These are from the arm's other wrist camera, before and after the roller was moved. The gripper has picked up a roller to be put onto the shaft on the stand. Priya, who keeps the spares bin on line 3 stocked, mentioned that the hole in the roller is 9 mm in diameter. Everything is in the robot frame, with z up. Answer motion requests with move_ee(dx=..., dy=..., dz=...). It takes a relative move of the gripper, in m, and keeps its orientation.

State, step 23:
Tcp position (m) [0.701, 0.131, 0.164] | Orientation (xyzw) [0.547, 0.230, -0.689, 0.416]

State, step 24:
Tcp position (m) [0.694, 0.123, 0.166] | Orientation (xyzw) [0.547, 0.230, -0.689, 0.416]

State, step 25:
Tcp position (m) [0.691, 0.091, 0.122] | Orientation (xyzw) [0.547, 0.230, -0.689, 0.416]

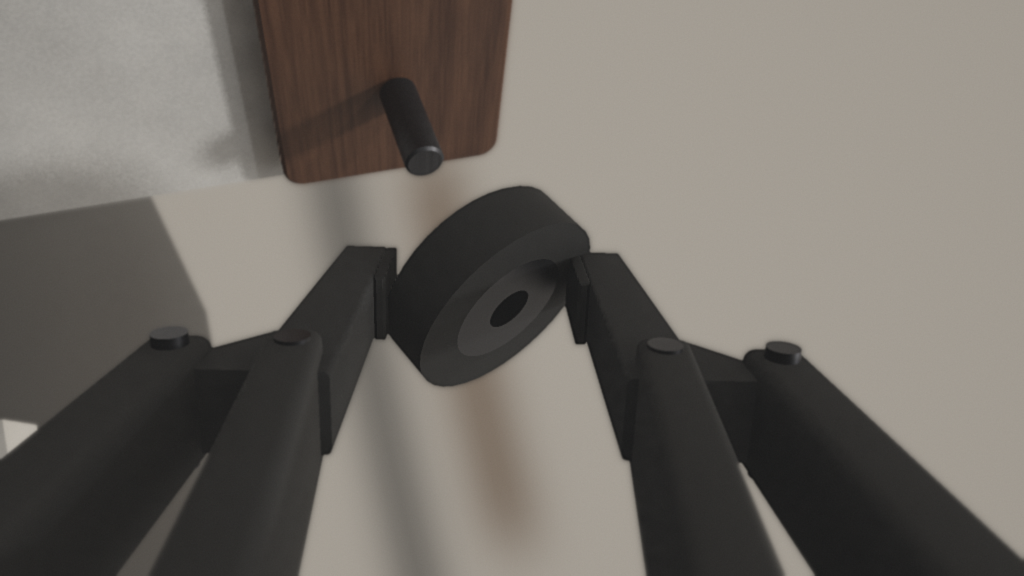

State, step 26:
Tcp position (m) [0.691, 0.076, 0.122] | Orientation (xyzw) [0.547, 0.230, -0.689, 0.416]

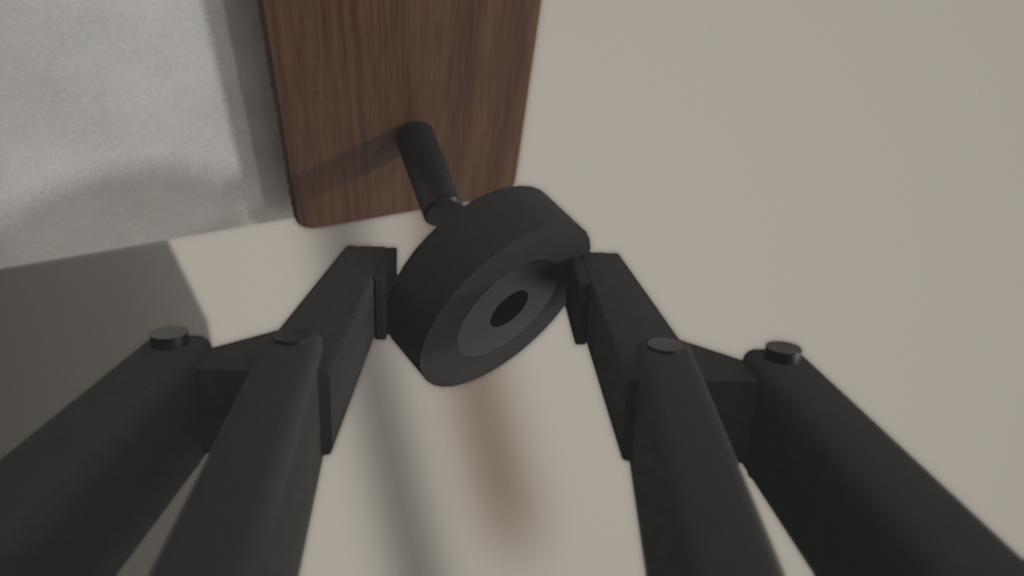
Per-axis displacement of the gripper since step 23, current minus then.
[-0.010, -0.055, -0.042]
